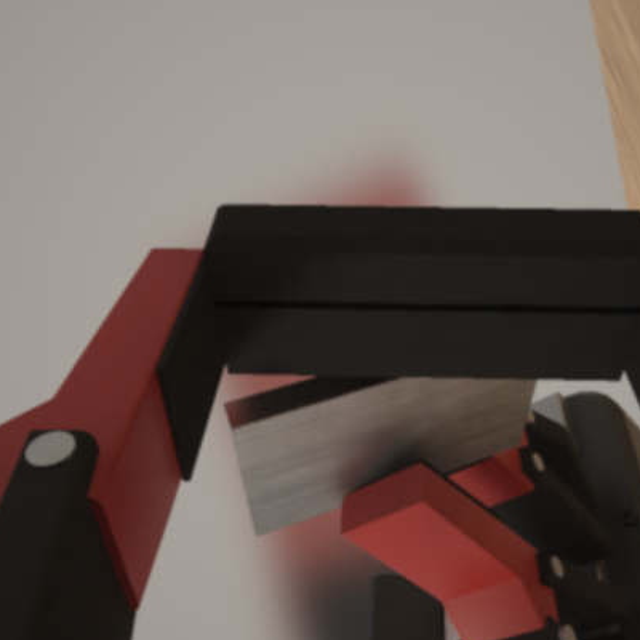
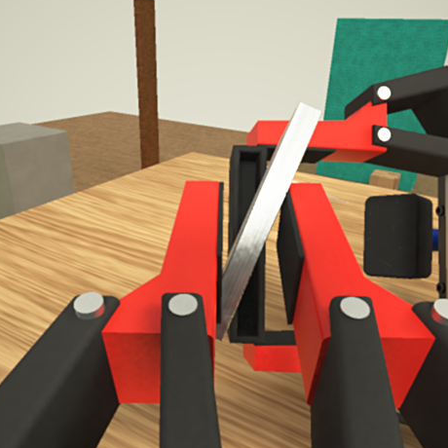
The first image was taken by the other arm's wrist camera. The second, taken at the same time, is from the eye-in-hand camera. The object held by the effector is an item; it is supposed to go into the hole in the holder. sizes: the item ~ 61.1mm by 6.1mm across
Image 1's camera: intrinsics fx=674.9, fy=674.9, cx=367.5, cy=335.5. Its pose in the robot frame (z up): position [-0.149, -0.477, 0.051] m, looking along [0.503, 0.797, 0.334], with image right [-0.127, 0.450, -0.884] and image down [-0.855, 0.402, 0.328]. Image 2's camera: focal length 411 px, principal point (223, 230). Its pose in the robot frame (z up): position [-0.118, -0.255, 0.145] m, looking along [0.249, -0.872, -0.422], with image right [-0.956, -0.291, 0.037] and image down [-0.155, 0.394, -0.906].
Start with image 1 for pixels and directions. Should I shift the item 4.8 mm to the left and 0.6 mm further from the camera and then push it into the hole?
Not yet. That move goes the wrong way. Roll the item 22.7° anticlockwise, as seen from its tail end. Shift the item 4.8 mm to the right and 0.6 mm further from the camera. Then guide it straight in.
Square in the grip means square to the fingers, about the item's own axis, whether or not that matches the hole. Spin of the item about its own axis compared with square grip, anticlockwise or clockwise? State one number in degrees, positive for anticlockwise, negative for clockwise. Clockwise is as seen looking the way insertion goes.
-22.7
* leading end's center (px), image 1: (393, 366)
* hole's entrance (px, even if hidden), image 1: (421, 355)
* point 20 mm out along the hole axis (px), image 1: (416, 427)
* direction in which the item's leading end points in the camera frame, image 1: [0.00, -0.70, -0.71]
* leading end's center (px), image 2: (250, 228)
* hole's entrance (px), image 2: (248, 243)
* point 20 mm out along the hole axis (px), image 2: (255, 241)
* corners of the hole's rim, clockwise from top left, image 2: (240, 151), (260, 152), (257, 336), (236, 336)
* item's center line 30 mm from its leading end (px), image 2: (259, 221)
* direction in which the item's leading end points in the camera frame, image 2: [0.00, 0.05, 1.00]
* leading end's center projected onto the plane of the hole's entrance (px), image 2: (249, 228)
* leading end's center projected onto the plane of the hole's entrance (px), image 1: (394, 356)
